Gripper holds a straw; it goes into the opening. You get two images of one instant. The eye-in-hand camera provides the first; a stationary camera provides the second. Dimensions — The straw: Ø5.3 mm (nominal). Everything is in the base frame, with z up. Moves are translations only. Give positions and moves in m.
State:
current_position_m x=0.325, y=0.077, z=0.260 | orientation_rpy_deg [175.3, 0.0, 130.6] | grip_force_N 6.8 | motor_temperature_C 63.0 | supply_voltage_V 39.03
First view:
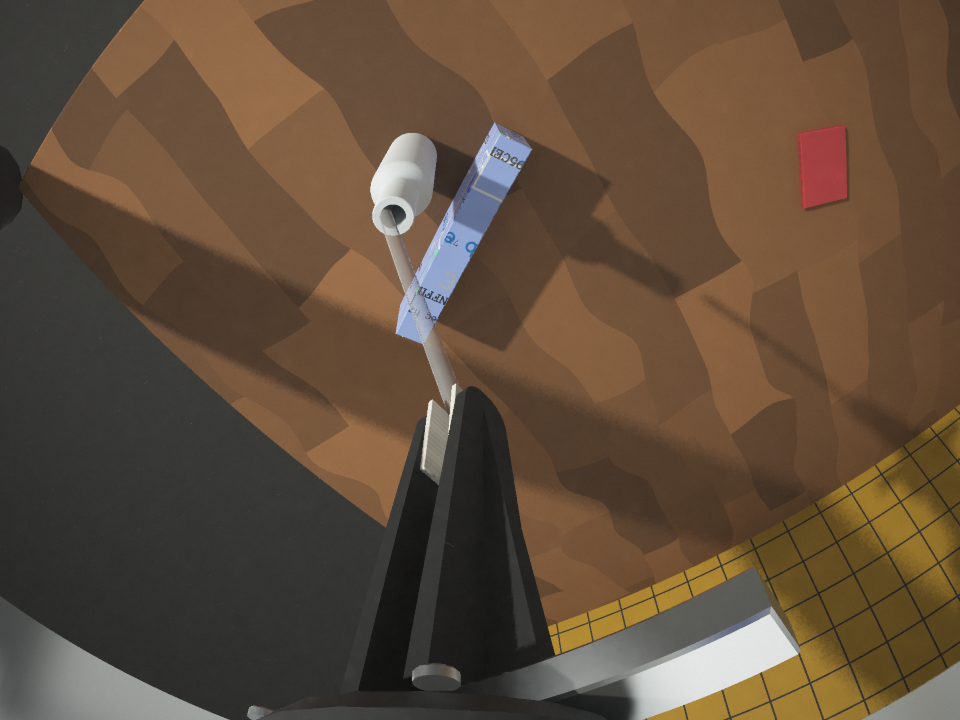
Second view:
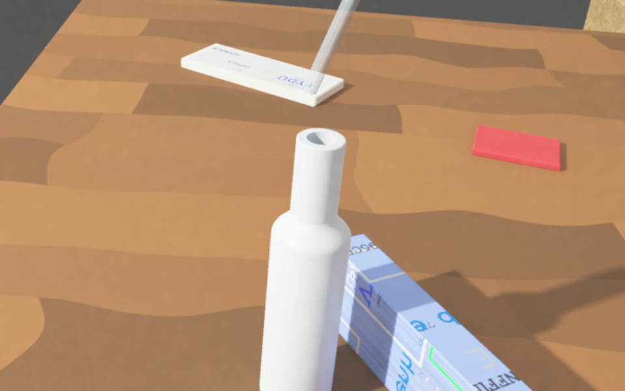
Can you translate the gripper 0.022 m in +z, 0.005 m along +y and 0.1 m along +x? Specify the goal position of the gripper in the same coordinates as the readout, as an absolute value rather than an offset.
x=0.425, y=0.082, z=0.282
